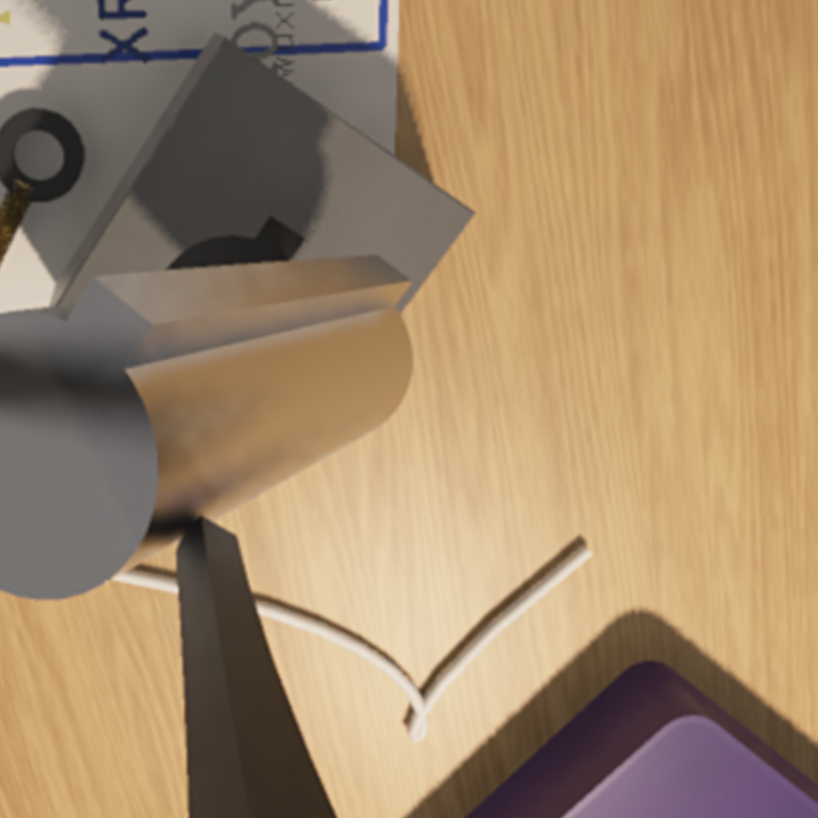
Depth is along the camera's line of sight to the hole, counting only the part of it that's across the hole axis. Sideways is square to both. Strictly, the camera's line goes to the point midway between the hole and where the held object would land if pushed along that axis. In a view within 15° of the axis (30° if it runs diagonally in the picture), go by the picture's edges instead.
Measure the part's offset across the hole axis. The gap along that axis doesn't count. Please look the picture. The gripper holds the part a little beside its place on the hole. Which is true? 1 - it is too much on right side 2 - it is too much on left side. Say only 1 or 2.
1

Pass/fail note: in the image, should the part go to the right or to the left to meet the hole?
To the left

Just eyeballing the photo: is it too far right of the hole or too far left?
It's too far right.

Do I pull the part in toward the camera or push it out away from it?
Pull it in toward the camera, 11.2 mm.

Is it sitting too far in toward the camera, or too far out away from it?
Too far out away from it

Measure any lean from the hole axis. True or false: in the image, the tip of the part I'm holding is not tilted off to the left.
True

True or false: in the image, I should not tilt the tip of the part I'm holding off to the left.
False

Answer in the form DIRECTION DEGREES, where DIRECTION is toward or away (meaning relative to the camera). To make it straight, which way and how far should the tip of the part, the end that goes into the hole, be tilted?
toward 21

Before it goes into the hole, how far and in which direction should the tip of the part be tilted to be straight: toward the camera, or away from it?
21° toward the camera

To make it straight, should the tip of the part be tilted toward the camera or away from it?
The tip should be tilted 21° toward the camera.
